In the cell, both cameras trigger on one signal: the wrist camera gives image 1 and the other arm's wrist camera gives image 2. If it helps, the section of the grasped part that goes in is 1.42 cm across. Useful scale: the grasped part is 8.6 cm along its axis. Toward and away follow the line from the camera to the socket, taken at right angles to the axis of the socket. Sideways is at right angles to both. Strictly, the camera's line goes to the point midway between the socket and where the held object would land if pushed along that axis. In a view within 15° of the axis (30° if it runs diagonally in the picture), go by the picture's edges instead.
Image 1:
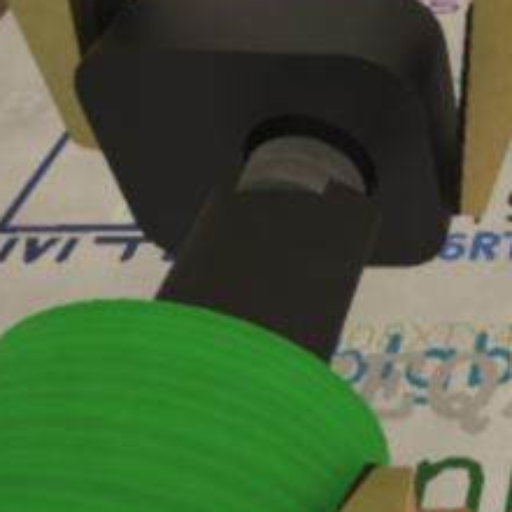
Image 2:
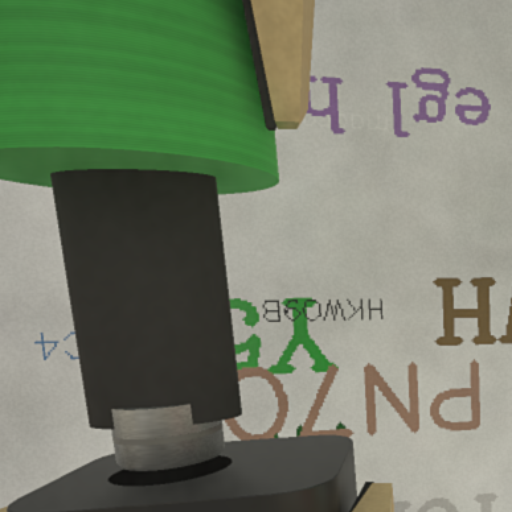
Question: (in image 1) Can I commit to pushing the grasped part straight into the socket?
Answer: Yes. It's lined up and straight, so guide it straight in.
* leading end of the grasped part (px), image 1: (308, 181)
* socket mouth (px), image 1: (310, 168)
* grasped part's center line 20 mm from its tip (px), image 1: (259, 290)
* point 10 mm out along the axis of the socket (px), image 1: (288, 219)
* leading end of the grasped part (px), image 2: (173, 456)
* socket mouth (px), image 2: (172, 469)
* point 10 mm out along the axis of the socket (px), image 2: (164, 404)
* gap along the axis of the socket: 1.7 mm
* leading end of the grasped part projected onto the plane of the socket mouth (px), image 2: (174, 467)
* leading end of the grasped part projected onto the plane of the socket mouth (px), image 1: (312, 172)
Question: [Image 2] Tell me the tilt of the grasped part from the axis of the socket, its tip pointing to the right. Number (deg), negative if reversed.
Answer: 0
